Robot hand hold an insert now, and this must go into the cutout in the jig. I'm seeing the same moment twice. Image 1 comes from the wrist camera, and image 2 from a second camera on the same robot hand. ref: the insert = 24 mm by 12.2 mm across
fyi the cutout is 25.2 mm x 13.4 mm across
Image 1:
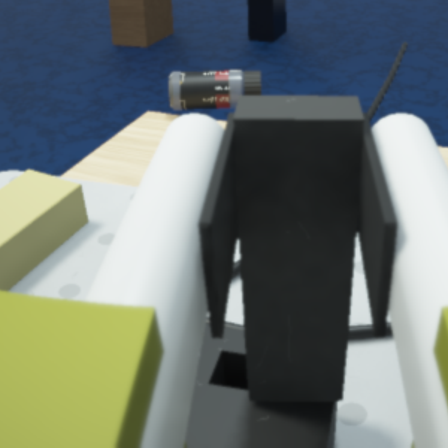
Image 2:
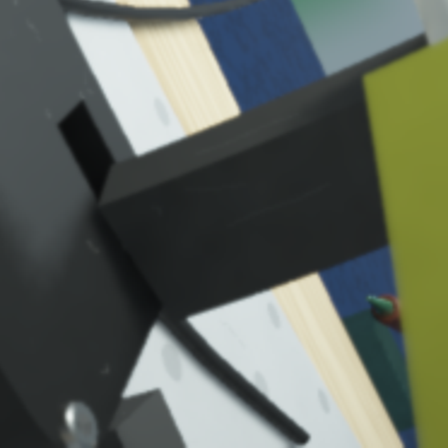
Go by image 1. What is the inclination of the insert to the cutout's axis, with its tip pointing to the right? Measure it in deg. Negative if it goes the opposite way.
-1

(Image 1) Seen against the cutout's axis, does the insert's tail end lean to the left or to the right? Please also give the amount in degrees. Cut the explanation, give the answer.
Right, 1°

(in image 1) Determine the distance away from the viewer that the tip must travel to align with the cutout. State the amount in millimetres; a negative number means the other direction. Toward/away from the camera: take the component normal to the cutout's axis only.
5.9

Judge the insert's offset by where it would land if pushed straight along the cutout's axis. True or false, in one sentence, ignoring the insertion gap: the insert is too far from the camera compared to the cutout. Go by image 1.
False, it is not too far from the camera.

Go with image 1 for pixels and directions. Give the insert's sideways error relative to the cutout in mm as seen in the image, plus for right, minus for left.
+9.8 mm

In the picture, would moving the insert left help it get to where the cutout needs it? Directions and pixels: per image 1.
Yes

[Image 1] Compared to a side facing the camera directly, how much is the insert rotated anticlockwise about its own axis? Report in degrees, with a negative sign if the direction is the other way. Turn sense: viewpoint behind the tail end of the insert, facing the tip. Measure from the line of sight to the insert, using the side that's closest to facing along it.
0

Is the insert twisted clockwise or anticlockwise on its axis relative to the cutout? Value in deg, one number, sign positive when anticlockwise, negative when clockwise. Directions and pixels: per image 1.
10

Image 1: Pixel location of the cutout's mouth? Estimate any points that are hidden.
x=259, y=373

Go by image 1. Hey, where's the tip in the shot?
x=296, y=384

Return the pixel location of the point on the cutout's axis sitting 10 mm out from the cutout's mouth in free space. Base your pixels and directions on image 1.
x=257, y=349

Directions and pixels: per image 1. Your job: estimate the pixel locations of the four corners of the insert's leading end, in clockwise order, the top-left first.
x=251, y=367, x=340, y=367, x=342, y=401, x=249, y=400

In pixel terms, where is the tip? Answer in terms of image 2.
x=143, y=244

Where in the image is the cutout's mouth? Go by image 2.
x=106, y=180

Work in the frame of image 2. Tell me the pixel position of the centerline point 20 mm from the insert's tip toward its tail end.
x=260, y=200

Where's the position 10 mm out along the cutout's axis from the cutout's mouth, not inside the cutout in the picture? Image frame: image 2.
x=162, y=158

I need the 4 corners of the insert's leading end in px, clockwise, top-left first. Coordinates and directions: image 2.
x=112, y=164, x=183, y=276, x=175, y=322, x=97, y=206

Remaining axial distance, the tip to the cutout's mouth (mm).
1.8 mm

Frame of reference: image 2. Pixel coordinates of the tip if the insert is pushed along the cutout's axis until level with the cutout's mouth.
x=133, y=247

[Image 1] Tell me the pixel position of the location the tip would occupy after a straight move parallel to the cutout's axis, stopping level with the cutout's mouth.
x=296, y=388
